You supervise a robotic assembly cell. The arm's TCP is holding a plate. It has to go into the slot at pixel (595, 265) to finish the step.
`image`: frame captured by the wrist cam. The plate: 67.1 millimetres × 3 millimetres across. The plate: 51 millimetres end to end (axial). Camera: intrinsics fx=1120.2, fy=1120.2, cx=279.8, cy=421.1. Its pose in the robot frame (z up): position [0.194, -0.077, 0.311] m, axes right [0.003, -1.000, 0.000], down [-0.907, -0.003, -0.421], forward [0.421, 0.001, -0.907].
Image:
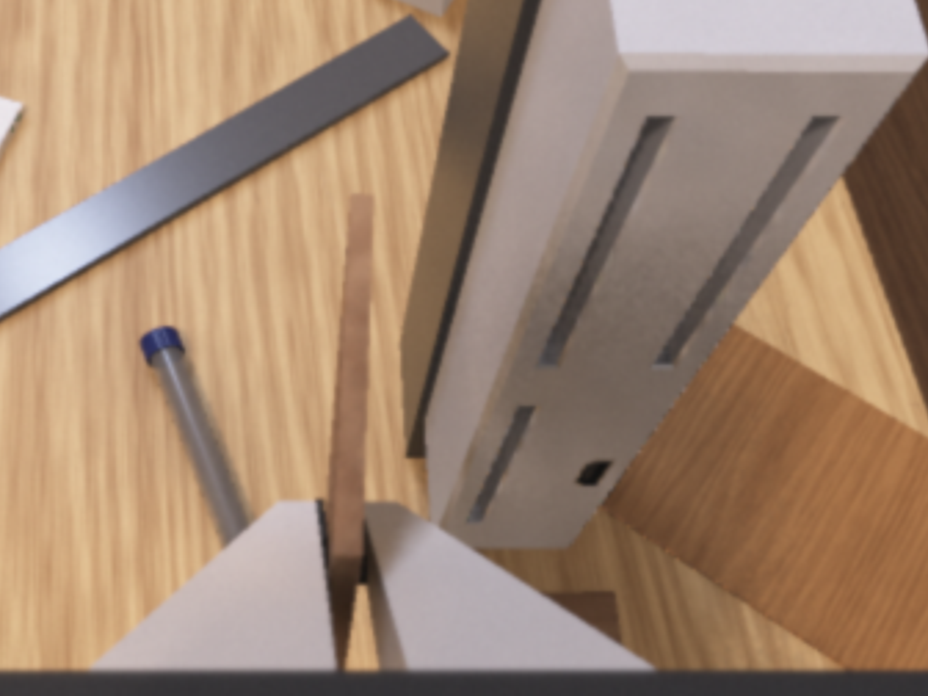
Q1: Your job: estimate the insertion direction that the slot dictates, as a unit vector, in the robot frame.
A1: [1.00, 0.00, 0.00]
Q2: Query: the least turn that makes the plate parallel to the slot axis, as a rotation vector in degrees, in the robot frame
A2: [0, -8, 4]
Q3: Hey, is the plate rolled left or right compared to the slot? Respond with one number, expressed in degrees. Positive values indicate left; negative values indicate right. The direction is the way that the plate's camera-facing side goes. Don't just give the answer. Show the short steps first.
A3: Across its leading end, its midline runs from [337, 349] to [357, 350]
Matched to the slot, that would run from [337, 349] to [357, 350]
So it's rolled about 0°
So: 0
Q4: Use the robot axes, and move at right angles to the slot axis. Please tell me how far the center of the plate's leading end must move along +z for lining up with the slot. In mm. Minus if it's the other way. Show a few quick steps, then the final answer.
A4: Move right ≈ 38.2 mm, along [0.00, -0.98, 0.19]
Move farther from the camera ≈ 3.3 mm, along [0.00, -0.19, -0.98]
z: 38.2 × 0.19 + 3.3 × -0.98 = 4.0 mm
So: +4.0
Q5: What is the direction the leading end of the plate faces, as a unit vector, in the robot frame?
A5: [0.99, -0.07, -0.14]
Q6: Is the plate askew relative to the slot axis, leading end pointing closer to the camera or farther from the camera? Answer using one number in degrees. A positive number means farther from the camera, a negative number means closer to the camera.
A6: +9
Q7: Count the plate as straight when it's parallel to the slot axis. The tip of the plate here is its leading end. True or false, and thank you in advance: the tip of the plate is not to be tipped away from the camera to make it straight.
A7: True
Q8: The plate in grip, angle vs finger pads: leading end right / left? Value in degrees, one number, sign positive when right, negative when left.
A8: +4
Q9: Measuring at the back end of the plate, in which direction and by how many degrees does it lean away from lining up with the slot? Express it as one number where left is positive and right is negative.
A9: +2°
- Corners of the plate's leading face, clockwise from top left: [350, 192], [374, 193], [345, 462], [328, 461]
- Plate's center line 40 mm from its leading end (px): [336, 591]
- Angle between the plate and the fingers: 43°
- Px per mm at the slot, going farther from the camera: 3.5
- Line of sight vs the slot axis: 58°
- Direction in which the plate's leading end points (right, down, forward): [0.07, -0.84, 0.54]
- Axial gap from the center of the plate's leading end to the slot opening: 12.7 mm
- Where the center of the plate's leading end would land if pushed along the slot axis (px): [345, 278]
